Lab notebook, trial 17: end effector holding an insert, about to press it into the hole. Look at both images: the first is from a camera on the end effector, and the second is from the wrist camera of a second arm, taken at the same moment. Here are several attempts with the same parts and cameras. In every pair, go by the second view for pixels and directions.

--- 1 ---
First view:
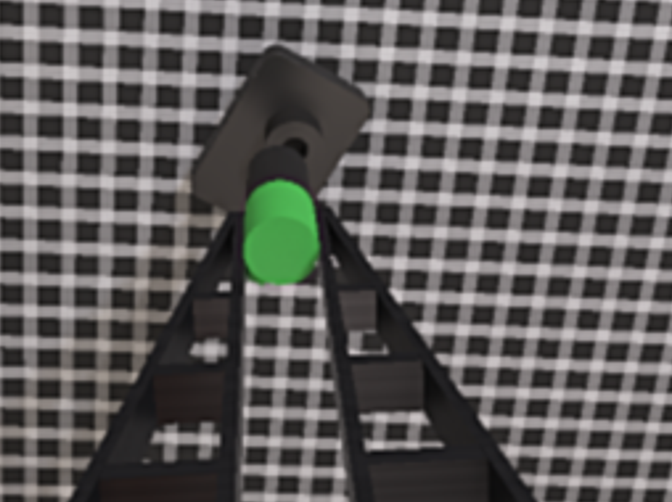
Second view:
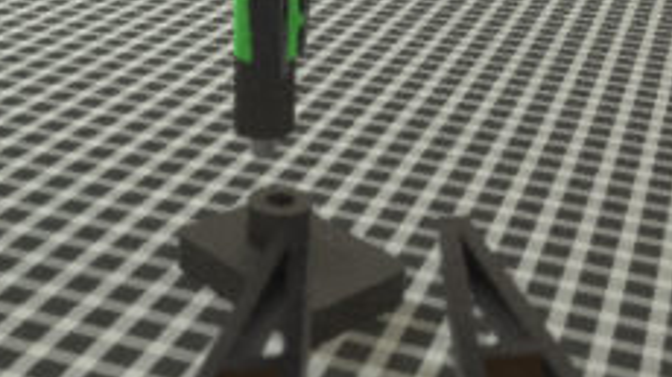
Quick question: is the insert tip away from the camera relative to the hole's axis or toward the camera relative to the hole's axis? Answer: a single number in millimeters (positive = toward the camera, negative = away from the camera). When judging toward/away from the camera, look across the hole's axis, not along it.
3.5
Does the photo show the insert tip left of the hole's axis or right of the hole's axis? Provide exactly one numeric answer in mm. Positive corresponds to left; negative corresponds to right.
4.0
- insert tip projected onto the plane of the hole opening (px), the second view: [260, 206]
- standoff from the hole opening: 11.2 mm

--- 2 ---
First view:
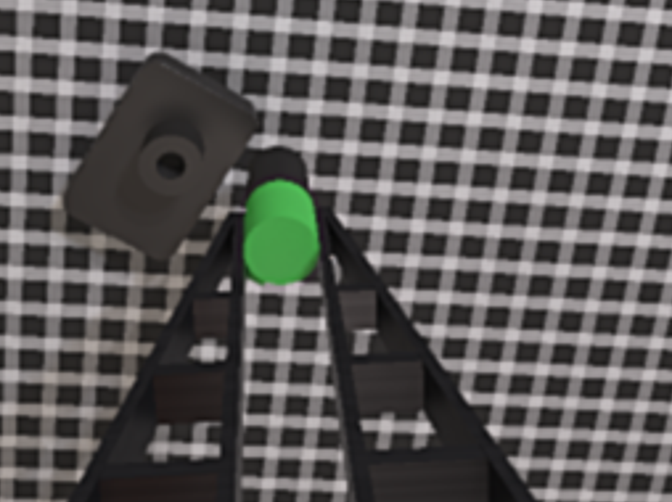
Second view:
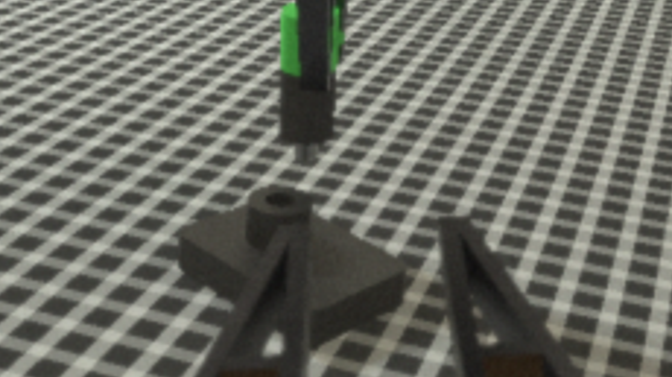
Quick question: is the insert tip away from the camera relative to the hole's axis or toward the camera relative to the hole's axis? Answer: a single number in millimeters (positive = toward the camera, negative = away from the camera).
-22.0
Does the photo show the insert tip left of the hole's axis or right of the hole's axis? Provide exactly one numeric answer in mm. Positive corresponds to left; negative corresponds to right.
-4.8
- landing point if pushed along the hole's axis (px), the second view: [305, 157]
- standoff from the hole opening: 0.3 mm

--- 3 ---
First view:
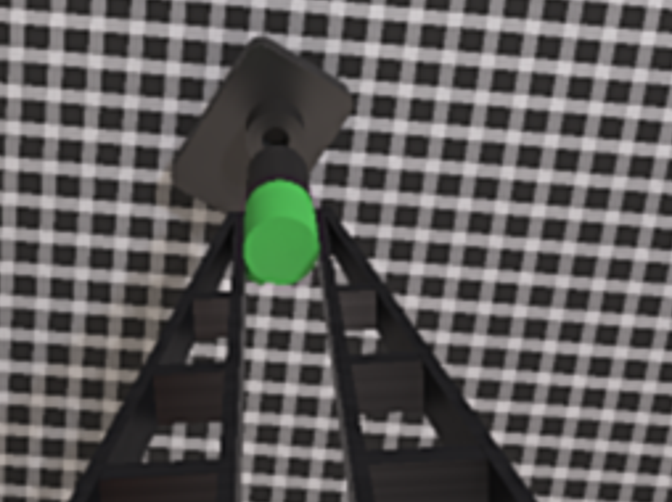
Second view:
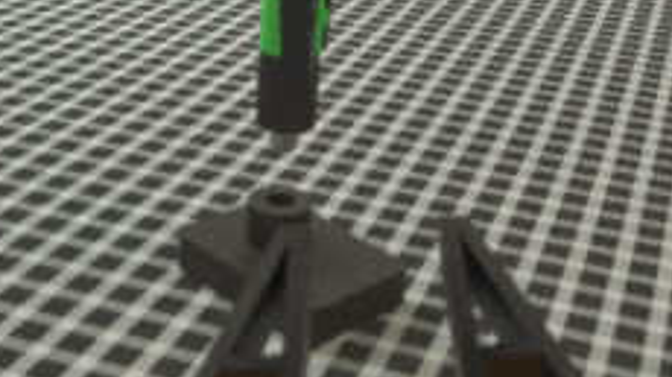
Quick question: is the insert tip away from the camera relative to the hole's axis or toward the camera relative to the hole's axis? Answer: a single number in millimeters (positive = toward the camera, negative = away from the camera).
0.0
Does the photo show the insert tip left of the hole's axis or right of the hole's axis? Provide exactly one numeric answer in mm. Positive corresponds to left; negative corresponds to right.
0.0
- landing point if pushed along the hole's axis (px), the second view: [280, 199]
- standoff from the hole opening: 11.2 mm

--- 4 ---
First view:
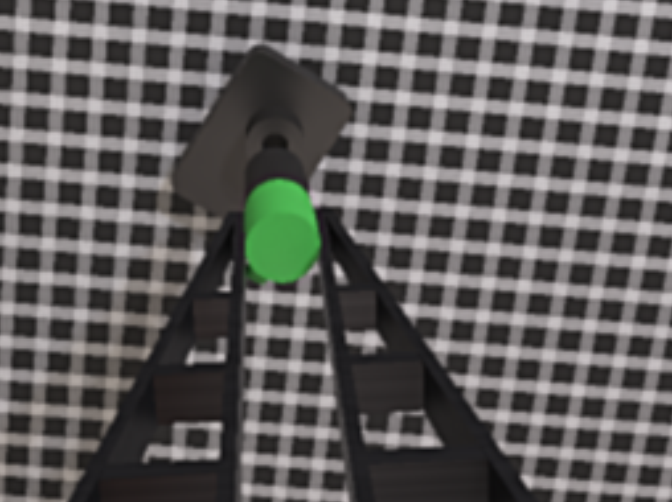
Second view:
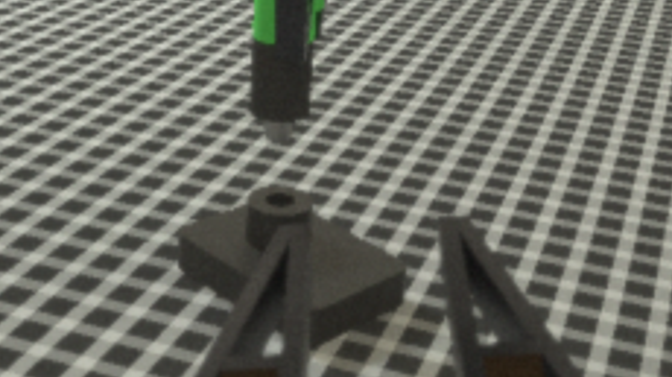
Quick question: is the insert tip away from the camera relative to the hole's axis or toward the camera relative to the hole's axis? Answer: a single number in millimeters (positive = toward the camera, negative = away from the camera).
0.3
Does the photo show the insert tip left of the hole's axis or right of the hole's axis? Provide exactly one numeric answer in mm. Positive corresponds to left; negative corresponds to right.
1.3
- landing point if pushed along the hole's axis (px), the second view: [273, 200]
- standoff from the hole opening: 13.4 mm
